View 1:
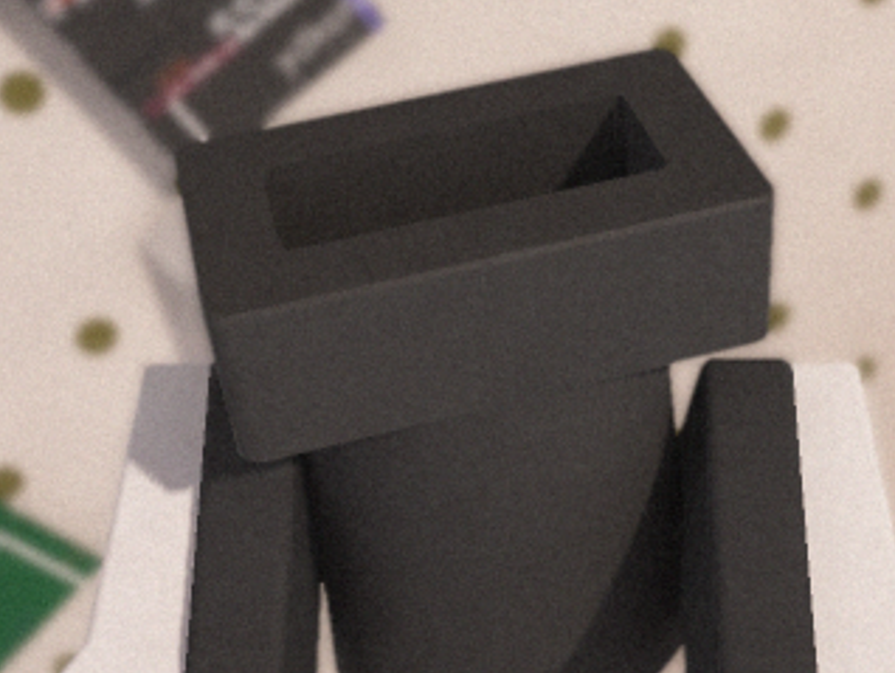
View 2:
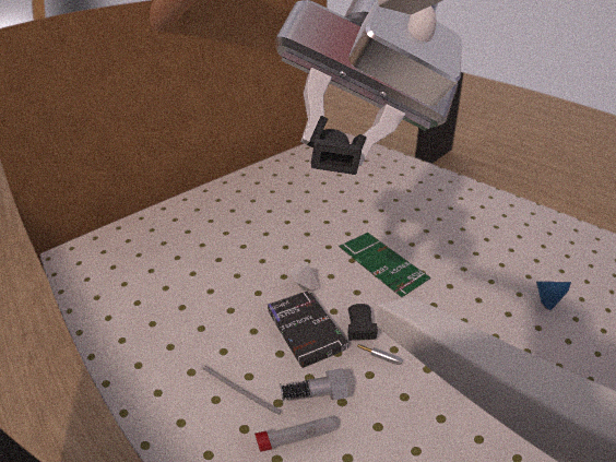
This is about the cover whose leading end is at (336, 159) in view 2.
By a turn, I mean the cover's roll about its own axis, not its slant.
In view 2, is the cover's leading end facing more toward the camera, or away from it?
Toward
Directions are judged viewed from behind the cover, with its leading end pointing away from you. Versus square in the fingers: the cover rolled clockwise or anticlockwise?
Clockwise
